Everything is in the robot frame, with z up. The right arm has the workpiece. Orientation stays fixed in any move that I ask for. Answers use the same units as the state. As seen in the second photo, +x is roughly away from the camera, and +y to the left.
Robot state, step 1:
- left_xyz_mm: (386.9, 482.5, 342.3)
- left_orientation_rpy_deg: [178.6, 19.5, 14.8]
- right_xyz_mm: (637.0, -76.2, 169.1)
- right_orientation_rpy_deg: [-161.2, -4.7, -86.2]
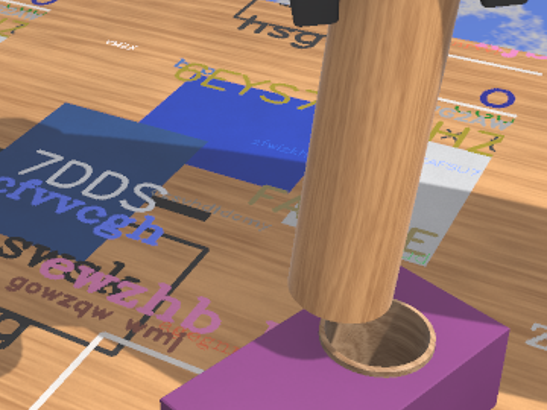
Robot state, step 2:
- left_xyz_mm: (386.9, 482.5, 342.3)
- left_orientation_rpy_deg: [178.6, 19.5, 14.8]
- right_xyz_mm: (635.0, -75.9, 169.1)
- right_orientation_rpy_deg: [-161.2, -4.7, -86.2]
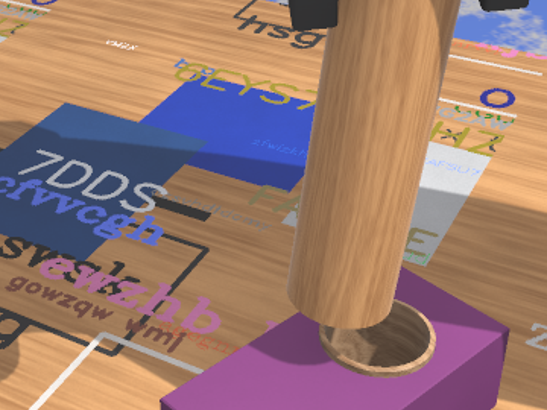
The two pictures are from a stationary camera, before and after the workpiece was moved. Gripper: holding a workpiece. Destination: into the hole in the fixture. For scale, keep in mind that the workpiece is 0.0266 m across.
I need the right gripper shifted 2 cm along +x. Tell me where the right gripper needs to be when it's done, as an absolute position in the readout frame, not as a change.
(655.0, -75.9, 169.1)
